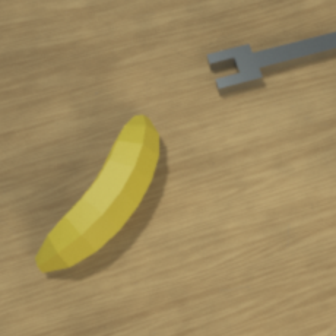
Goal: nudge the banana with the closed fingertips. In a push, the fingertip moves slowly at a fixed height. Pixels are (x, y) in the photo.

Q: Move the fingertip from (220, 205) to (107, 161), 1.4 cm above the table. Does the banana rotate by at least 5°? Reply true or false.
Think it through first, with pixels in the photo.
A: In the photo, it goes mostly left.
The center of mass is at (110, 192).
The push's line passes above the center of mass.
Pushing left, above the center of mass, turns it counterclockwise.
Answer: true
